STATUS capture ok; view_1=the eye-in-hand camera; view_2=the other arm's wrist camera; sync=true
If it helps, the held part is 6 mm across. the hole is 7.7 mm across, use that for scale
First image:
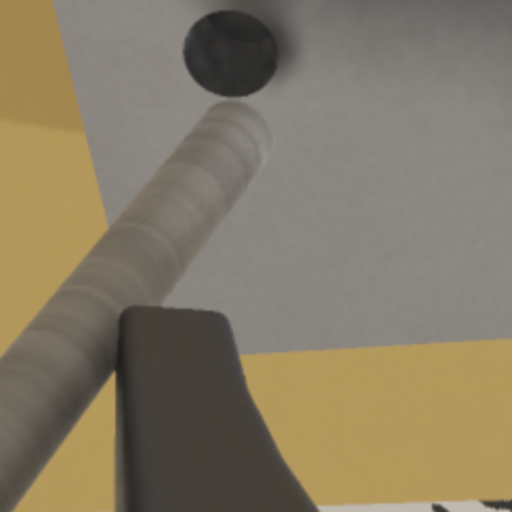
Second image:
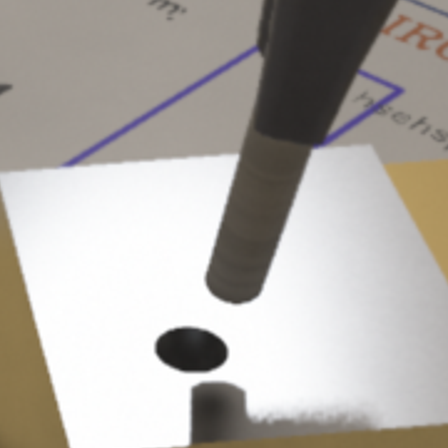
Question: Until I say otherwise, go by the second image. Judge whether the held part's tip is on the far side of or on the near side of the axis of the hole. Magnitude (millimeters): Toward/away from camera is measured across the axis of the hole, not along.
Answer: far side, 2.1 mm

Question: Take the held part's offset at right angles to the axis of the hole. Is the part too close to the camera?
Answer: No.

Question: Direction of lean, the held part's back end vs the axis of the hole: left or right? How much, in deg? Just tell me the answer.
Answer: right, 4.3 deg

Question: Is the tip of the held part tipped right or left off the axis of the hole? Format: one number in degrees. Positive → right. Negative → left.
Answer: -4.3

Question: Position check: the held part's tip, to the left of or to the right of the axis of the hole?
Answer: right

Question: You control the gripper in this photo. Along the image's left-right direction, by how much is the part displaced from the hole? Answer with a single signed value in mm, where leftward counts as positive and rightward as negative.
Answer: -2.9 mm

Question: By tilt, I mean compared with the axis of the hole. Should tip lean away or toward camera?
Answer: toward
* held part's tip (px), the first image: (237, 134)
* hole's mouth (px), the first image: (230, 54)
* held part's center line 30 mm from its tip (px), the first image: (58, 365)
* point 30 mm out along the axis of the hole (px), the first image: (167, 254)
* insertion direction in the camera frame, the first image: [0.19, -0.44, 0.88]
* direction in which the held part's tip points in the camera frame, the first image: [0.42, -0.44, 0.80]
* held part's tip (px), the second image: (233, 281)
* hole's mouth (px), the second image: (191, 349)
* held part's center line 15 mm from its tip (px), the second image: (267, 178)
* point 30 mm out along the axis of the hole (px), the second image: (237, 88)
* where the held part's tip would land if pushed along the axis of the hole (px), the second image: (222, 340)
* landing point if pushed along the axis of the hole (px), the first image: (249, 91)

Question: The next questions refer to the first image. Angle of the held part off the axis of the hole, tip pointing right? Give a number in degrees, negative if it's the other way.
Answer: 12.9

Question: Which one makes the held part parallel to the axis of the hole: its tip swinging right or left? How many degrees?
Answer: left, 12.9 deg

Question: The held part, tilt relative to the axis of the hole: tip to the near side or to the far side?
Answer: near side
